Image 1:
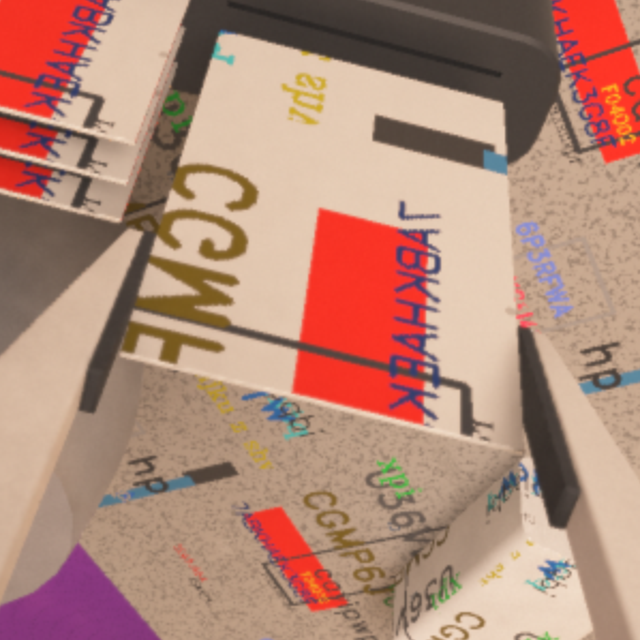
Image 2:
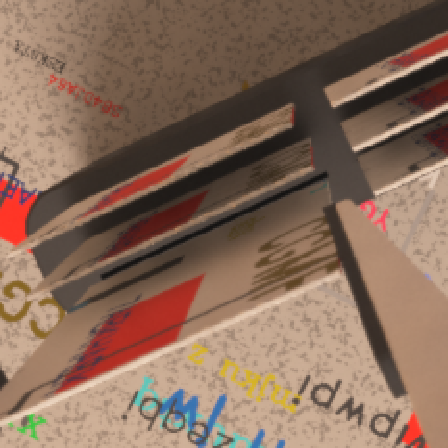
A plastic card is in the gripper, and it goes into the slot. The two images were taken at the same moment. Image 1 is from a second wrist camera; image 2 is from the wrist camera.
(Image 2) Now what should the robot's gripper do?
It's lined up and straight, so guide it straight in.
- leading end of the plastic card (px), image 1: [362, 68]
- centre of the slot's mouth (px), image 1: [365, 39]
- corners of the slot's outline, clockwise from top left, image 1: [233, 1], [497, 71], [494, 76], [232, 7]
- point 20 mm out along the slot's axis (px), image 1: [358, 93]
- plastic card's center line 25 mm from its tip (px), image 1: [353, 143]
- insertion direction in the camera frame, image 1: [0.12, -0.62, 0.78]
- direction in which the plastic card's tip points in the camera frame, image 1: [0.12, -0.62, 0.78]
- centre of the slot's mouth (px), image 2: [212, 226]
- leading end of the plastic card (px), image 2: [207, 235]
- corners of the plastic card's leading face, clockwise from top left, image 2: [96, 283], [320, 182], [322, 185], [98, 287]
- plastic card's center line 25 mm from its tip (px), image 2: [195, 260]
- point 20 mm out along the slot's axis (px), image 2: [204, 243]
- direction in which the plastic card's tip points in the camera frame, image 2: [0.11, -0.03, 0.99]
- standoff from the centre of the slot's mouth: 1.1 cm
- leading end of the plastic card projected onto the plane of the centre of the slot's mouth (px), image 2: [212, 226]
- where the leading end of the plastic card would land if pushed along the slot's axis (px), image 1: [365, 39]
